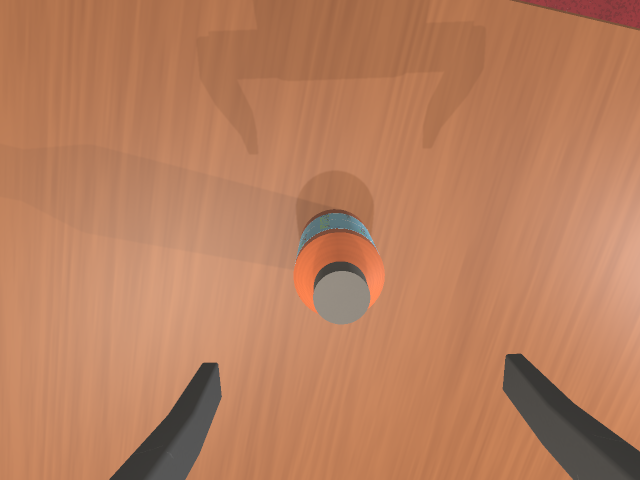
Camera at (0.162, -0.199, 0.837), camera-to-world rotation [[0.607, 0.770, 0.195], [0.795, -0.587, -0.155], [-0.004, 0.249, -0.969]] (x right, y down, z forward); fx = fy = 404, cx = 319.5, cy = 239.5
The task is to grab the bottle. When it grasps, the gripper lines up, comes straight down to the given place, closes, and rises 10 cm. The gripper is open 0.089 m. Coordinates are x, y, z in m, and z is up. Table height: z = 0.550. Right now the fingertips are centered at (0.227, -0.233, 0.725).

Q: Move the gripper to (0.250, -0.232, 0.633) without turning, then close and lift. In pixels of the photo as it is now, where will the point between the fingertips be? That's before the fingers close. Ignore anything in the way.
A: (371, 307)

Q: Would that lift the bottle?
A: No

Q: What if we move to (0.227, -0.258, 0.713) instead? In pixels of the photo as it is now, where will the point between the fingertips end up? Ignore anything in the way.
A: (300, 395)

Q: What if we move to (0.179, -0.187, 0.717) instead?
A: (388, 158)

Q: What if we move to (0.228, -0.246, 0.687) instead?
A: (329, 341)

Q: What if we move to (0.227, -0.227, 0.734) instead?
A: (381, 383)
